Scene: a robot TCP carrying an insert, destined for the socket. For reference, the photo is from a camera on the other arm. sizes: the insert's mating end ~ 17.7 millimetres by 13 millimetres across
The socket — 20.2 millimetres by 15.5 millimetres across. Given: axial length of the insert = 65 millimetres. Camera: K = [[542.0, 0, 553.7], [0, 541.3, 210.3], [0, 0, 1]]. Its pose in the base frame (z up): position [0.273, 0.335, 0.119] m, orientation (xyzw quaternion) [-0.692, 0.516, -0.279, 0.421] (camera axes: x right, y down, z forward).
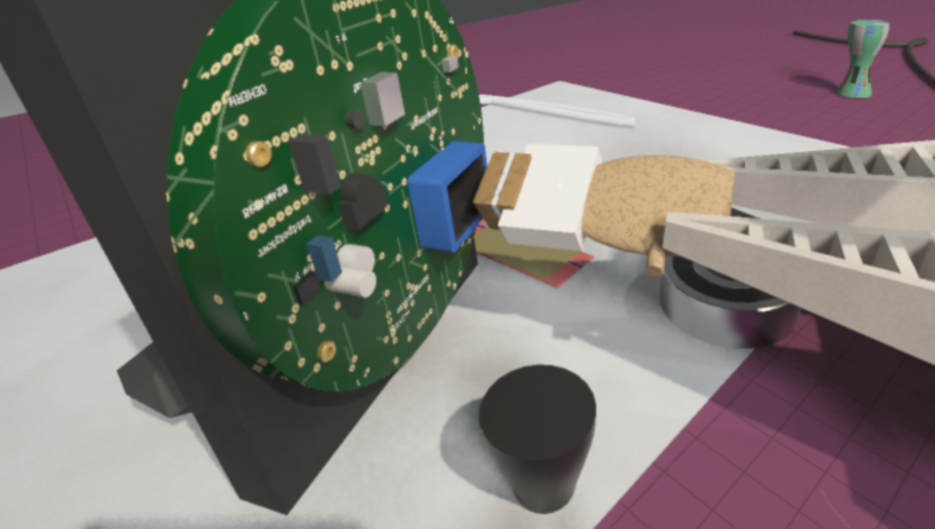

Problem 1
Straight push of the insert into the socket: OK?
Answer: No. Swing the insert's rear end 2 deg to the far side, pivoting on its tip. Roll it 27 deg clockwise, as seen from its rear end. Move the insert 2.3 mm toward the bottom of the picture and 4.4 mm to the near side. Then slide it straight in.
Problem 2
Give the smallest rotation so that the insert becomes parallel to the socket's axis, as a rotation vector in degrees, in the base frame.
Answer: [3, 0, 1]
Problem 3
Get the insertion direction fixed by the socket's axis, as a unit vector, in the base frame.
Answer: [0.00, 1.00, 0.00]
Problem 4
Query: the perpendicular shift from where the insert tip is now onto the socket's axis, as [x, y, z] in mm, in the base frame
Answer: [-5.0, 0.0, 0.3]
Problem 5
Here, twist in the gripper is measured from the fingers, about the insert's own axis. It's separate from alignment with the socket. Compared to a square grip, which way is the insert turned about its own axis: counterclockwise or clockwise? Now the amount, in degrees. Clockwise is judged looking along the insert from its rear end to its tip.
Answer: Counterclockwise, 27 deg
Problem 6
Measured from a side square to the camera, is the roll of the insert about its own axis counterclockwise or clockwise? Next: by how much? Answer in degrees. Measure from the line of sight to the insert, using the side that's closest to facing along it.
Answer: Clockwise, 34 deg
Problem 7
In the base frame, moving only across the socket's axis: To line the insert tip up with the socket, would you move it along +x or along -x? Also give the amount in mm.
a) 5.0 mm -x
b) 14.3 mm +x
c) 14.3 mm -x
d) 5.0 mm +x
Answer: a
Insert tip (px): [490, 190]
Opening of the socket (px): [469, 196]
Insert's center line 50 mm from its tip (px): [668, 203]
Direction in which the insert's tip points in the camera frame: [-0.94, -0.08, 0.33]
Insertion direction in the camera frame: [-0.95, -0.11, 0.29]
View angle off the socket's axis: 64 deg
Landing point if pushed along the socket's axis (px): [477, 189]
